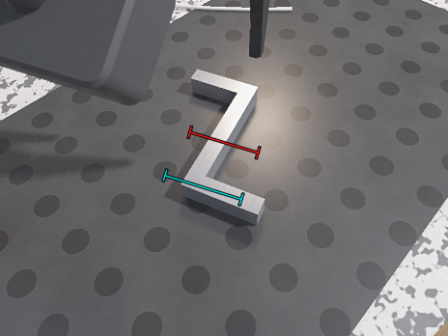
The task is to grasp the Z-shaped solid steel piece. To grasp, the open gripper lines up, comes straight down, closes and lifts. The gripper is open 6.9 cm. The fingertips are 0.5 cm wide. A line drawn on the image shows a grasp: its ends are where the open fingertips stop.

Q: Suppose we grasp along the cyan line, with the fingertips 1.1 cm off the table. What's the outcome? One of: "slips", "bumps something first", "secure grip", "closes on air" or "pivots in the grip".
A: bumps something first
